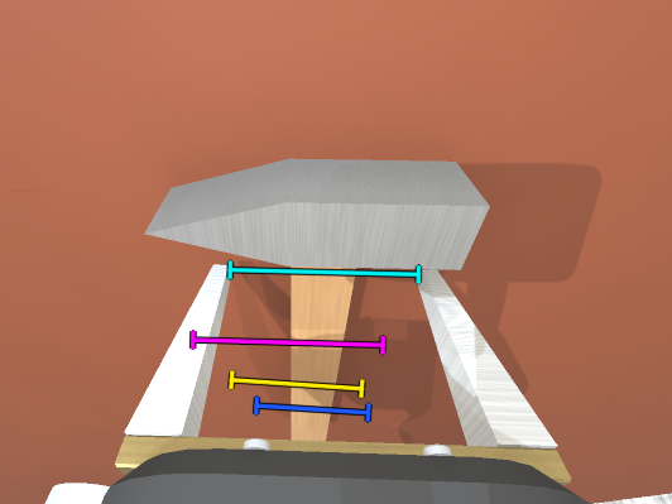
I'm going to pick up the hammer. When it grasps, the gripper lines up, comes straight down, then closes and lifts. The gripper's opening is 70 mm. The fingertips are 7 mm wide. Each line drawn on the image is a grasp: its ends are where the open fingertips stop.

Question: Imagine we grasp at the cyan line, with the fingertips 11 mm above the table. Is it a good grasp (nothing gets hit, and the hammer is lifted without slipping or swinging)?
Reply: Yes
